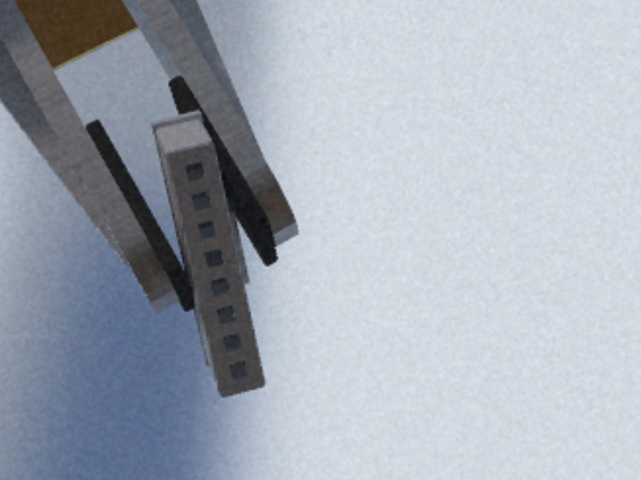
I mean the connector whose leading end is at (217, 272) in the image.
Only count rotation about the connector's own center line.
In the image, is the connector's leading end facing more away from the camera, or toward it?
toward
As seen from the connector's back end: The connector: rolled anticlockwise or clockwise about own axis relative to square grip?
anticlockwise
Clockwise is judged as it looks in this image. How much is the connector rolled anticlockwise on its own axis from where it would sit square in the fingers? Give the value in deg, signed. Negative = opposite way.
-14
